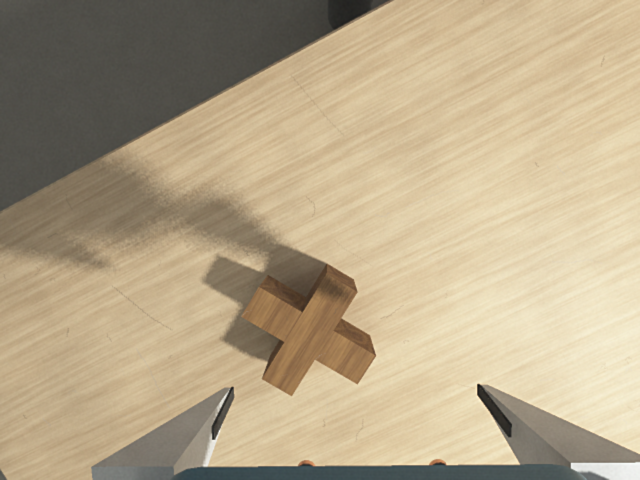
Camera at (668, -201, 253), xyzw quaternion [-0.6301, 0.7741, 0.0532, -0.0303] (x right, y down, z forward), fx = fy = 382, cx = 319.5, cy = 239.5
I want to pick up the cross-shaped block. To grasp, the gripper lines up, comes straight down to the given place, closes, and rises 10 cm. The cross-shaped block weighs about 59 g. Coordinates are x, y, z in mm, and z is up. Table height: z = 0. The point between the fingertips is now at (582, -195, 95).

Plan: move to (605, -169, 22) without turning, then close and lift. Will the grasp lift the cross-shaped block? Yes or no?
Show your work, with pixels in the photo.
Open fingertips: (213, 305) and (382, 302)
Their height above the table: 22 mm
Way in: clear.
The fingers overlap it by 12 mm from their tips.
Width at the pads: 64 mm
Once gripped, the pads press on it about 20° from head-on.
Weight: about 59 g
Center of mass: (310, 326), 17 mm horizontally from the middle of where it's gripped
The pads can hold that.
Answer: Yes

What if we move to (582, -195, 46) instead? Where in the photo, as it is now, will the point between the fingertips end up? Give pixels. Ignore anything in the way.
(348, 346)

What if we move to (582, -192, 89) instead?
(345, 385)
